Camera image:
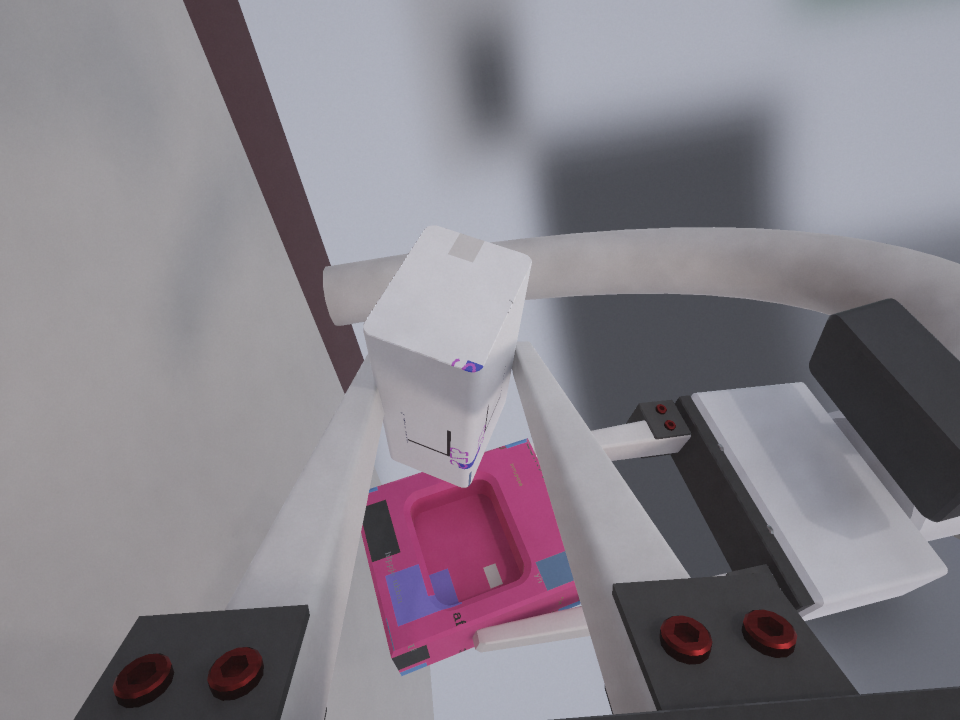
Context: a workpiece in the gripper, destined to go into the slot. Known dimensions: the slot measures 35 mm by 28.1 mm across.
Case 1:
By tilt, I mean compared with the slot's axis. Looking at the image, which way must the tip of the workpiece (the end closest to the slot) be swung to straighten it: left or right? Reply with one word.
right

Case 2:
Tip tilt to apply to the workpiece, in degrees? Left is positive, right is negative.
-1.9°

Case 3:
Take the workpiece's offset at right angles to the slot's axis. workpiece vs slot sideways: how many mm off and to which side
3.1 mm, left

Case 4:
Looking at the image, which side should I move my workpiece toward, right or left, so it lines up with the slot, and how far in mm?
Right, 3.1 mm

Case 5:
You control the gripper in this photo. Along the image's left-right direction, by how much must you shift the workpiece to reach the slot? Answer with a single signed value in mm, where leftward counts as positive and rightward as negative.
-3.1 mm

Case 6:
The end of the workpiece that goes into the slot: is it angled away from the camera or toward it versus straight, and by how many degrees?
Away from the camera, 5.8°

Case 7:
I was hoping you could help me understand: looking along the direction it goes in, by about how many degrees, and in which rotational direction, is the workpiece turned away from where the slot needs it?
41.6° clockwise

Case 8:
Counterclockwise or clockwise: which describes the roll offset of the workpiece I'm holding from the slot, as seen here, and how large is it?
Clockwise, 41.6°.

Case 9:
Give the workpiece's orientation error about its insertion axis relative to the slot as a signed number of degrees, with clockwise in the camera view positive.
41.6°

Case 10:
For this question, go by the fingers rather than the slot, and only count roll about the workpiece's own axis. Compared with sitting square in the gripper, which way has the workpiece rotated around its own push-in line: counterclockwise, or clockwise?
It has rotated clockwise, by 25.5 degrees.

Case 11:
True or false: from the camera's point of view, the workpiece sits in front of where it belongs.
False

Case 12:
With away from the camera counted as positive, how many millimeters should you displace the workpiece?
-17.1 mm
